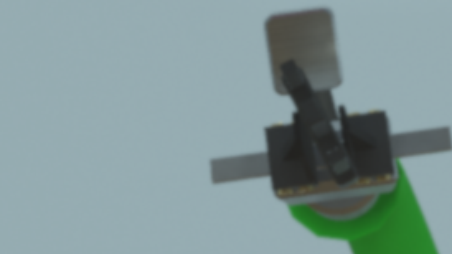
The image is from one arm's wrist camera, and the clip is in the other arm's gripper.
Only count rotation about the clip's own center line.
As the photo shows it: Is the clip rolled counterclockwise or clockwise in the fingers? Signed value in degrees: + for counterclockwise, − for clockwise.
20

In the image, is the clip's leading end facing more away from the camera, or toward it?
toward
